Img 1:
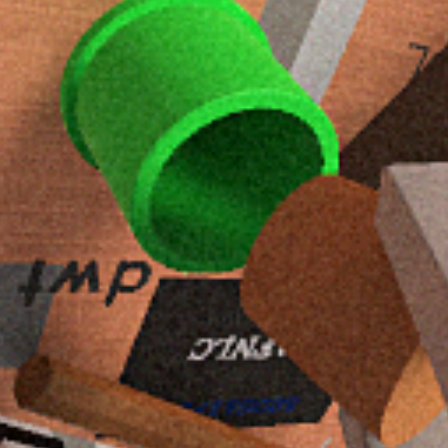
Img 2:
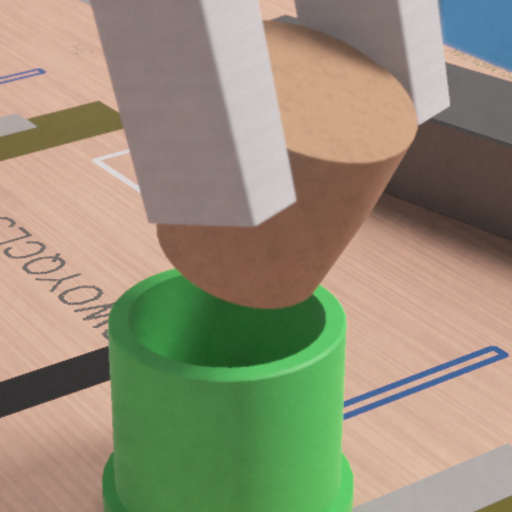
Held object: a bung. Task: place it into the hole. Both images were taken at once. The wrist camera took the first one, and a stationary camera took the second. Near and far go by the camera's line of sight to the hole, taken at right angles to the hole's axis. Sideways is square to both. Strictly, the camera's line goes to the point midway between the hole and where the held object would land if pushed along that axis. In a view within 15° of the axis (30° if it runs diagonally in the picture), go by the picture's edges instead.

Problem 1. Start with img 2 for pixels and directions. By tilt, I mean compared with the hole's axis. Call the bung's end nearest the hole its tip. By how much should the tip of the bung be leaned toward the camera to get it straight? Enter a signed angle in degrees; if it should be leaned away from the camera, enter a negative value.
12°
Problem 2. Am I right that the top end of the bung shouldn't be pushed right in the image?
Yes
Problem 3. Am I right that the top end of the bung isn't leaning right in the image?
No
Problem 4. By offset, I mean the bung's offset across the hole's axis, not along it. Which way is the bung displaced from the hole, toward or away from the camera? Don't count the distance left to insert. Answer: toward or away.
toward
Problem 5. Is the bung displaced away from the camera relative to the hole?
No
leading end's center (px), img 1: (299,249)
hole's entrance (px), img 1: (239,189)
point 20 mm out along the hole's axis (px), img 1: (298,278)
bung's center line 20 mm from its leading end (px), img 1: (410,325)
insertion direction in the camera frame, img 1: [-0.29, -0.71, 0.64]
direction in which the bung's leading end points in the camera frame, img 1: [-0.63, -0.55, 0.55]
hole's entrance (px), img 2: (226,315)
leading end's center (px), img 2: (239,247)
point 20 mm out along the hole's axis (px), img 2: (226,188)
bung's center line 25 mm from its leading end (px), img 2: (302,100)
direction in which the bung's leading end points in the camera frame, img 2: [-0.27, 0.71, 0.65]
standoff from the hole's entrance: 13 mm
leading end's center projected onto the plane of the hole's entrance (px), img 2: (239,329)
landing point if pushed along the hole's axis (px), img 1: (261,194)
